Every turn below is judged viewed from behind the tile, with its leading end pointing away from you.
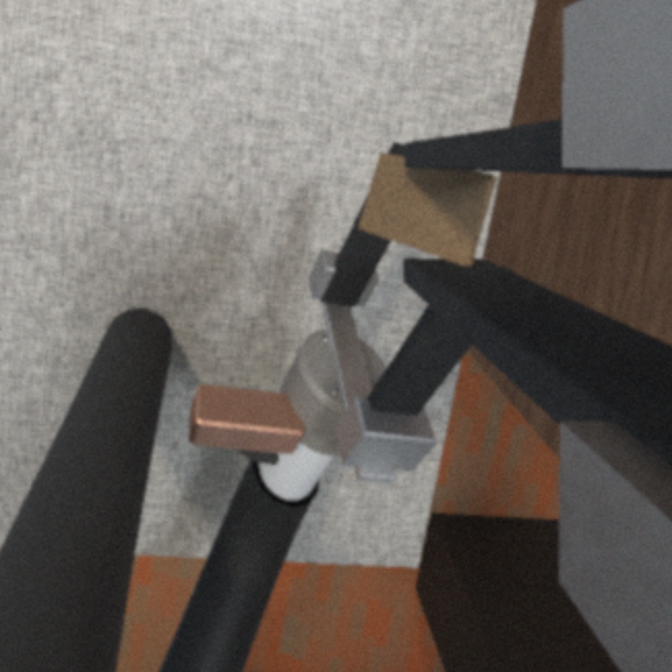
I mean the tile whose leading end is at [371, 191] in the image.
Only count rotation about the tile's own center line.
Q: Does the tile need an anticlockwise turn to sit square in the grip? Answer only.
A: yes

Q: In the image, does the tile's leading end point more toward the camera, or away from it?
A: away
